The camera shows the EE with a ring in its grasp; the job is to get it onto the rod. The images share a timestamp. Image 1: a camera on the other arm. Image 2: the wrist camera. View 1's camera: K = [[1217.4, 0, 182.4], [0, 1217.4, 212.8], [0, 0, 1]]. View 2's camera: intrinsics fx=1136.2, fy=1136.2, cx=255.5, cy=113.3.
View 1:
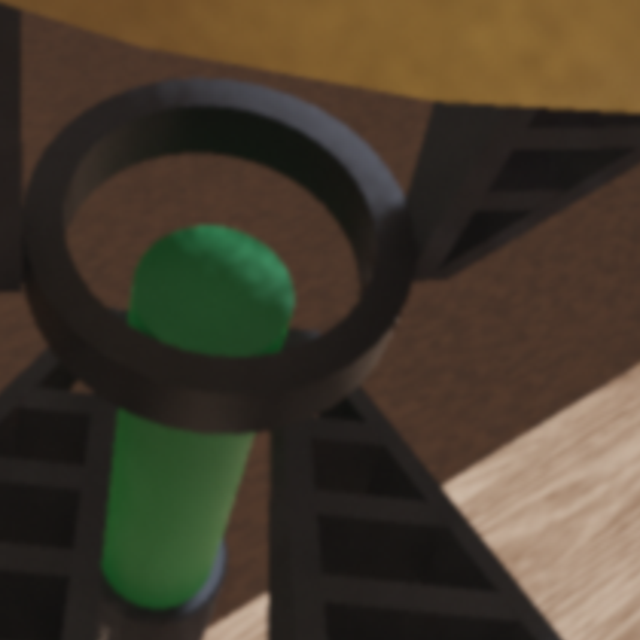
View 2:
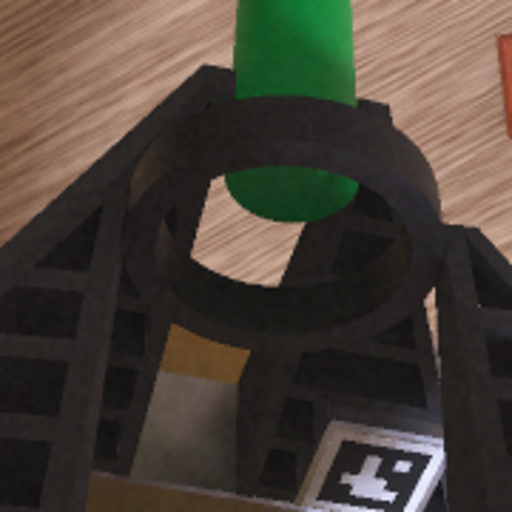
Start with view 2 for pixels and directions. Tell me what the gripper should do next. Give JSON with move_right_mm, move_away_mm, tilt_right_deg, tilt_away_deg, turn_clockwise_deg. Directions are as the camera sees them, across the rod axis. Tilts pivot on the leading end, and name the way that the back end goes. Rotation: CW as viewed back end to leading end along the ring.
{"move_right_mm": 0.8, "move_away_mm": -0.4, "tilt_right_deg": 0, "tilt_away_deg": 0, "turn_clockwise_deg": 0}
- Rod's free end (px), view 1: [213, 290]
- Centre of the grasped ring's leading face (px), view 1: [211, 267]
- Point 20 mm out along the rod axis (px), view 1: [245, 141]
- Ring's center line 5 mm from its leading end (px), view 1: [219, 232]
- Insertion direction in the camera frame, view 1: [-0.10, 0.61, 0.78]
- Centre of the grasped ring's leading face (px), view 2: [283, 208]
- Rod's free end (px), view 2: [291, 177]
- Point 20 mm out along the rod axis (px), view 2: [289, 330]
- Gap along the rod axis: 4.2 mm
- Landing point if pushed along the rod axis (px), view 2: [284, 179]
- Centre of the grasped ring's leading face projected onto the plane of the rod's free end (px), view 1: [205, 294]

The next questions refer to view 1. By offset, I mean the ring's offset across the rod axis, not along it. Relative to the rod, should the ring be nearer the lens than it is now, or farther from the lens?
Farther

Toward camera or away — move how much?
0.6 mm away from the camera.
